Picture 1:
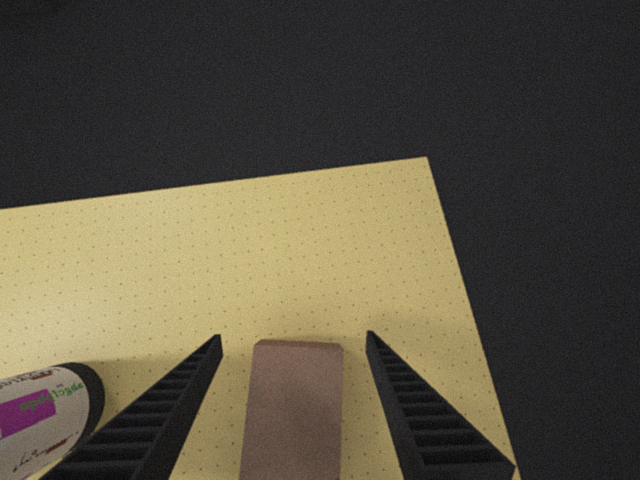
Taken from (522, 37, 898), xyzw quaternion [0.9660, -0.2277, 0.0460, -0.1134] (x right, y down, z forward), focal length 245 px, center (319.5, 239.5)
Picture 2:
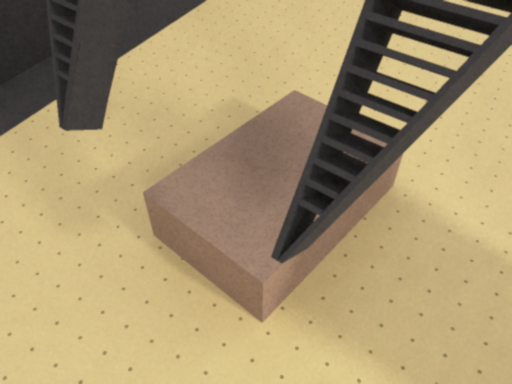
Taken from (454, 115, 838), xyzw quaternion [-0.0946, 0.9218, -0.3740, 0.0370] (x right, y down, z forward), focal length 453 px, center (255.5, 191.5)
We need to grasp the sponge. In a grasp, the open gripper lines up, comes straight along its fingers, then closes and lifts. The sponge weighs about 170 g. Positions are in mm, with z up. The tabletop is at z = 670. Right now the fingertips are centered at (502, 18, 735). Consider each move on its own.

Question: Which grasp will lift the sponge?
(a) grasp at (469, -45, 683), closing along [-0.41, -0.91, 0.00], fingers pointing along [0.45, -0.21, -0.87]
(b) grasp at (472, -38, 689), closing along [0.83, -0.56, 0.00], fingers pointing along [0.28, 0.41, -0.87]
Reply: (b)

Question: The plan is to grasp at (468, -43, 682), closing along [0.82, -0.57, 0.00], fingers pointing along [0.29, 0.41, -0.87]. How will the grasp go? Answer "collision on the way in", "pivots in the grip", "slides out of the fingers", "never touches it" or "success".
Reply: success

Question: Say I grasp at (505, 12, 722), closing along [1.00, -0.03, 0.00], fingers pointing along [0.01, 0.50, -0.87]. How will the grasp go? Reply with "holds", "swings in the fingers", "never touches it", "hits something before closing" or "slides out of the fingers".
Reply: never touches it

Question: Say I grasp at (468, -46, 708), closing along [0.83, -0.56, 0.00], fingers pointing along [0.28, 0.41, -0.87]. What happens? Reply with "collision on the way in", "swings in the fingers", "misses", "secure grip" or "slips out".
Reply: misses

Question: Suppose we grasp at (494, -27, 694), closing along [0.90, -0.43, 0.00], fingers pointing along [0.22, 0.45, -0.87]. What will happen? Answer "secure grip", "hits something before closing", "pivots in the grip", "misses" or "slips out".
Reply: hits something before closing

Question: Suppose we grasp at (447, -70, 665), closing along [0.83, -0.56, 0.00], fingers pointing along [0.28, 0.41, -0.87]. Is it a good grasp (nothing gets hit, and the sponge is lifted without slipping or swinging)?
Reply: No
